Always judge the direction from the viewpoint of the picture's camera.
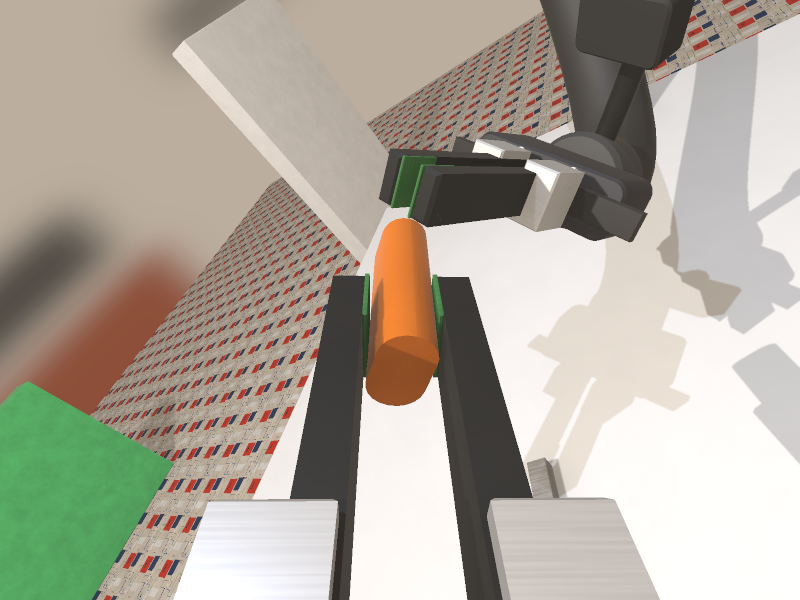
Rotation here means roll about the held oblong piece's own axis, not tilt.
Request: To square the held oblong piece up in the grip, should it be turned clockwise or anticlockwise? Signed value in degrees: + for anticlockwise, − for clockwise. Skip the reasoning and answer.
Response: 15
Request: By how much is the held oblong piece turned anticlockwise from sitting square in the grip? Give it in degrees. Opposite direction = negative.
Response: -15
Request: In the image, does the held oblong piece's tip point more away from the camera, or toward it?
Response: Away
